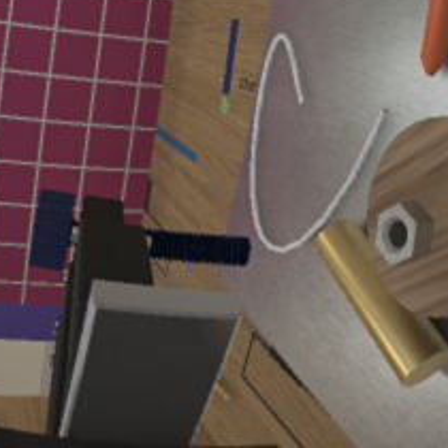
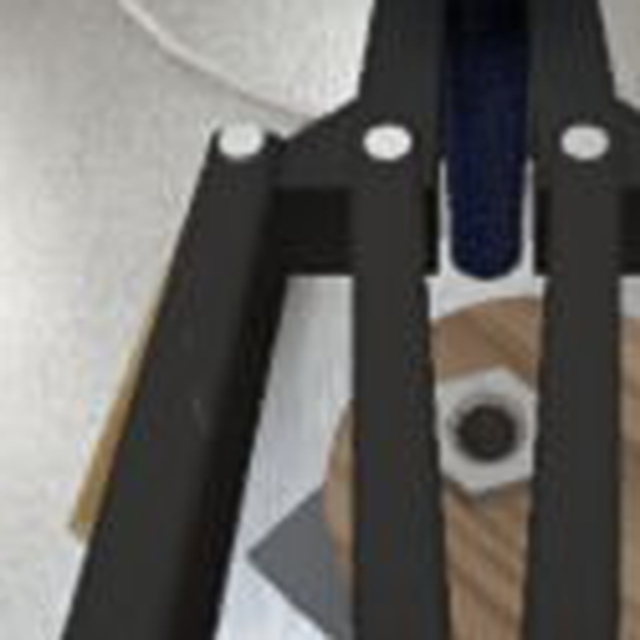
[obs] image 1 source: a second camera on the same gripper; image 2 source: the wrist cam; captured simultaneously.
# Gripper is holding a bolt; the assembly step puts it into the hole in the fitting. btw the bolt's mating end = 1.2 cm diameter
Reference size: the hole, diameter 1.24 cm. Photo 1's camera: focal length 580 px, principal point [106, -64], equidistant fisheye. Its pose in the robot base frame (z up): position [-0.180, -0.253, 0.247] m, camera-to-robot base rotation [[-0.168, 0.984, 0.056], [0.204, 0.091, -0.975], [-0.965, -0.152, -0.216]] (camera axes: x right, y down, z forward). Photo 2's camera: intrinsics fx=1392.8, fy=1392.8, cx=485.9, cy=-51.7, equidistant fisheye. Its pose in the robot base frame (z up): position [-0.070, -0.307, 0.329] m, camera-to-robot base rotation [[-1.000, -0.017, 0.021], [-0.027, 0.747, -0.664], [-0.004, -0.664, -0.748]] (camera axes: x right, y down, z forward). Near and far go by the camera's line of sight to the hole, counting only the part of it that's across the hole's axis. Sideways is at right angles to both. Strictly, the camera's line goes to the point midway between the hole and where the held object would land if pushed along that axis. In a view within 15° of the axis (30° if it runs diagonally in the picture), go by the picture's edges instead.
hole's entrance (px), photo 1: [394, 234]
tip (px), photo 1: [246, 251]
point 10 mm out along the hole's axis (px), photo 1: [377, 237]
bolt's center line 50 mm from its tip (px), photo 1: [109, 238]
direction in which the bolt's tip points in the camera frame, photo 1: [0.99, 0.17, 0.01]
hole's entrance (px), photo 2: [487, 428]
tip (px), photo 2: [486, 253]
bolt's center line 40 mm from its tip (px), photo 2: [486, 57]
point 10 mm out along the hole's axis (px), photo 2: [486, 409]
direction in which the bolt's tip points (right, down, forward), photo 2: [0.00, 0.81, 0.59]
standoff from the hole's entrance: 72.6 mm
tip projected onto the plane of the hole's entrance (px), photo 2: [487, 429]
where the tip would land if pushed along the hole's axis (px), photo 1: [394, 234]
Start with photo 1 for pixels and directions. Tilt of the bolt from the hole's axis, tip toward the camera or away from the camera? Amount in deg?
toward, 10 degrees
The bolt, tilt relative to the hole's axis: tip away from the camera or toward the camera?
toward
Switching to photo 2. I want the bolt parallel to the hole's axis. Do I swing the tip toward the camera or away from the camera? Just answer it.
away
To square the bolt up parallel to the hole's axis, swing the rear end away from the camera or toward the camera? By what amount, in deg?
toward, 12 degrees
